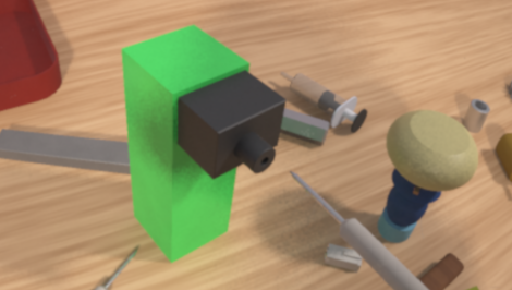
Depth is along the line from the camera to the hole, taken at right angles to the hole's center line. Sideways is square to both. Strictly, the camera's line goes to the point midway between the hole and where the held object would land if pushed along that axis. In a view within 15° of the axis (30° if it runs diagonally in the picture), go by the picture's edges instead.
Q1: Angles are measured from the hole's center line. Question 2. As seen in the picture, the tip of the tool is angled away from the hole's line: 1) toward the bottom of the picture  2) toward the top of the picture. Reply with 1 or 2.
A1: 2
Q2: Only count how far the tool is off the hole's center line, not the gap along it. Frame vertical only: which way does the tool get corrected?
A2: Toward the bottom
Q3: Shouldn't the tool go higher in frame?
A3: No
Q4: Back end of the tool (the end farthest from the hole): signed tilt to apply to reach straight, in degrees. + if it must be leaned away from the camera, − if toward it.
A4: 6°
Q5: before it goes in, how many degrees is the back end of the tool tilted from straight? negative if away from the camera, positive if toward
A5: +6°
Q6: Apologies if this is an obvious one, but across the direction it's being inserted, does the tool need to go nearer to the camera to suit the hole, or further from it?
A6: nearer
